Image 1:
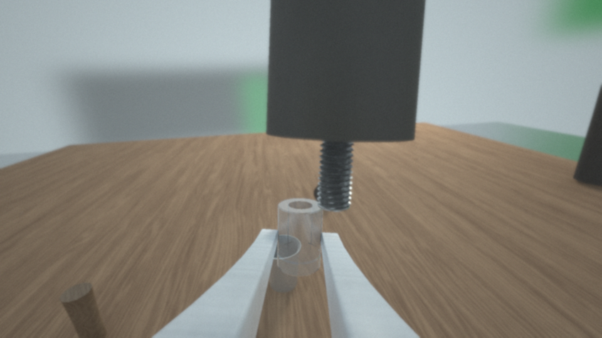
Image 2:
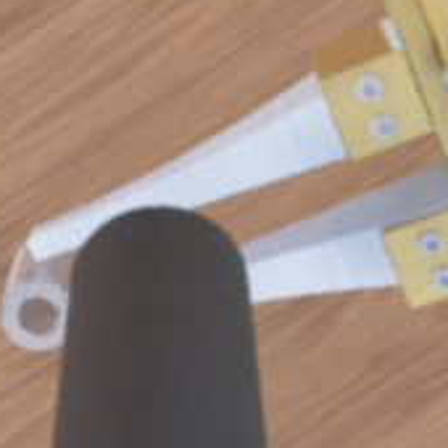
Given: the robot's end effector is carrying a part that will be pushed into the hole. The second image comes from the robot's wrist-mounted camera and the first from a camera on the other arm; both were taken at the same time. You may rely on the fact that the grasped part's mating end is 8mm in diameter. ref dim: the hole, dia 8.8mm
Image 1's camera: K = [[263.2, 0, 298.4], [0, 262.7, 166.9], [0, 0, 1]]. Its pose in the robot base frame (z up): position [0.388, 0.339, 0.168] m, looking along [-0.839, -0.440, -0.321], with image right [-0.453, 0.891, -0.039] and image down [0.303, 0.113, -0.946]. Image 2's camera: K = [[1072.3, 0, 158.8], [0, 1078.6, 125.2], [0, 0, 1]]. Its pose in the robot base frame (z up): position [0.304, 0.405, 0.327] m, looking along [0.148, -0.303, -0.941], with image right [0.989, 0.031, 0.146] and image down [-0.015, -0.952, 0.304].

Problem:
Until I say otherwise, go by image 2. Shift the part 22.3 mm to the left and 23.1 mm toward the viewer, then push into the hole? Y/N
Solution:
No. That move goes the wrong way. Shift the part 22.3 mm to the left and 23.1 mm away from the viewer. Then guide it straight in.

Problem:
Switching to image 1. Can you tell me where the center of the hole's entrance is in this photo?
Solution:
[300, 204]

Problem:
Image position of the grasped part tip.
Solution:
[333, 206]

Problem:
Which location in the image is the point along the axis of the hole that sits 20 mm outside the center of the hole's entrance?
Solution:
[302, 150]

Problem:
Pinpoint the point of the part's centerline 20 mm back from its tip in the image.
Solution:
[338, 121]

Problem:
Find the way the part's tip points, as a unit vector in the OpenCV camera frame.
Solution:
[-0.03, 0.98, 0.19]

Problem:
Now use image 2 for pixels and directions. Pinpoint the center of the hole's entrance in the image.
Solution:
[38, 316]

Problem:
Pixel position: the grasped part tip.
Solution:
[159, 249]

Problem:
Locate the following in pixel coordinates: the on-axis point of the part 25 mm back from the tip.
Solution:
[159, 310]

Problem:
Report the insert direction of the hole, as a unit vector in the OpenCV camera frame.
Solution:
[0.00, -0.30, 0.95]

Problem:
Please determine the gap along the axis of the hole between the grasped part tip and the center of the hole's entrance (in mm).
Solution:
10.8

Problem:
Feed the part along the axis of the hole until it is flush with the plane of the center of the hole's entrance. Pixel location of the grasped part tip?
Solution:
[159, 227]

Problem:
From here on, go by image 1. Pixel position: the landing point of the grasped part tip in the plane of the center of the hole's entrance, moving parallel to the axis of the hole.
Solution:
[331, 248]
